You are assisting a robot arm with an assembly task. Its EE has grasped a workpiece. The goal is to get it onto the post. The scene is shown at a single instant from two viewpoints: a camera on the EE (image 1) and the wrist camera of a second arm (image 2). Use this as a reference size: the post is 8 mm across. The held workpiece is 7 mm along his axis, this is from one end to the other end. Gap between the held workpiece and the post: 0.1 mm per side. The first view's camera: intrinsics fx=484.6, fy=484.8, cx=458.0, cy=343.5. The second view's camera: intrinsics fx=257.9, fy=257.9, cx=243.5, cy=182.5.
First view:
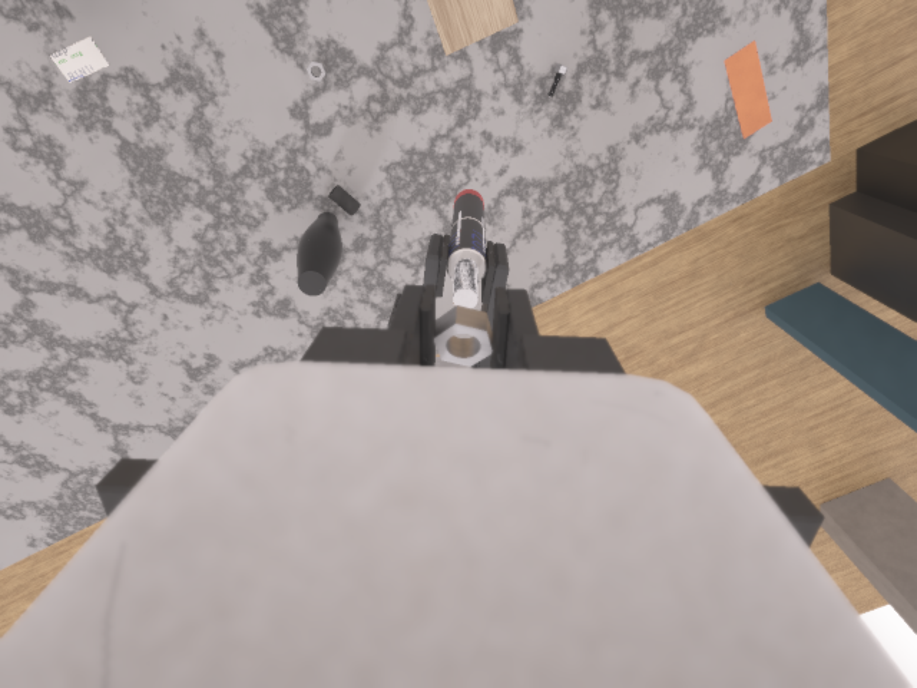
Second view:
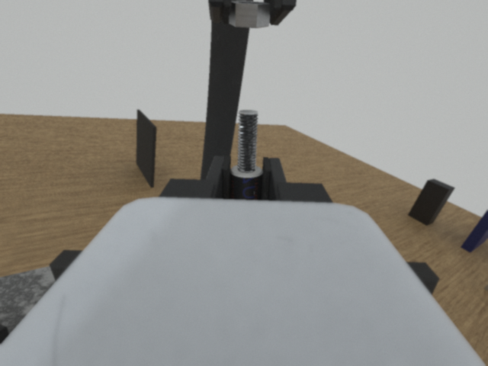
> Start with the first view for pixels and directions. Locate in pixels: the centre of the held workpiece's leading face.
(464, 326)
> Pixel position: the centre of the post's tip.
(465, 300)
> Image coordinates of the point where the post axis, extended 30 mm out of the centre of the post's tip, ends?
(463, 353)
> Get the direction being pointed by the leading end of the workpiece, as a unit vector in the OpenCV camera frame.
[0.04, -0.71, 0.70]
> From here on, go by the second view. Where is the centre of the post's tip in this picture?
(248, 111)
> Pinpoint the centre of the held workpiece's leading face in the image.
(248, 25)
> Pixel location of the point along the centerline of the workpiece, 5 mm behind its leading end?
(249, 8)
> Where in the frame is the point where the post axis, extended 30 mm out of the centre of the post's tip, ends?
(251, 20)
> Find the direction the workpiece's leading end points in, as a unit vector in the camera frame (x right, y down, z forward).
[-0.04, 0.78, 0.62]
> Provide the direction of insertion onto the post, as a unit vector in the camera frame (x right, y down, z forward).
[-0.03, 0.90, 0.43]
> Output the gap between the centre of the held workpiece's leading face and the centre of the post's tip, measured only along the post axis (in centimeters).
2.94
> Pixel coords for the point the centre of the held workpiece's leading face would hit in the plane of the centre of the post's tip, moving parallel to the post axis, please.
(246, 108)
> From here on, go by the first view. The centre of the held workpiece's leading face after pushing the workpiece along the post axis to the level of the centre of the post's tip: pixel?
(466, 277)
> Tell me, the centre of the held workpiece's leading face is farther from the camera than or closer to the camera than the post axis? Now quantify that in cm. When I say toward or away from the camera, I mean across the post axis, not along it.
0.76 cm closer
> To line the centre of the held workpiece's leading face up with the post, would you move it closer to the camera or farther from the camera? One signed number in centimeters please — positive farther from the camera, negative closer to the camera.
0.76
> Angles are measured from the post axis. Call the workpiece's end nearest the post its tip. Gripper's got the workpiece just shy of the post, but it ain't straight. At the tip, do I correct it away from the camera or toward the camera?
Away
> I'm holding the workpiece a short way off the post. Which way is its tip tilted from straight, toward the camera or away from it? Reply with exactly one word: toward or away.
toward
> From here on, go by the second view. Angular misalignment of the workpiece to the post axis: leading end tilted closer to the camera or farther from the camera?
farther
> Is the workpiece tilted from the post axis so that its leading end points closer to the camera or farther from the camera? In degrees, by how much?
13 deg farther
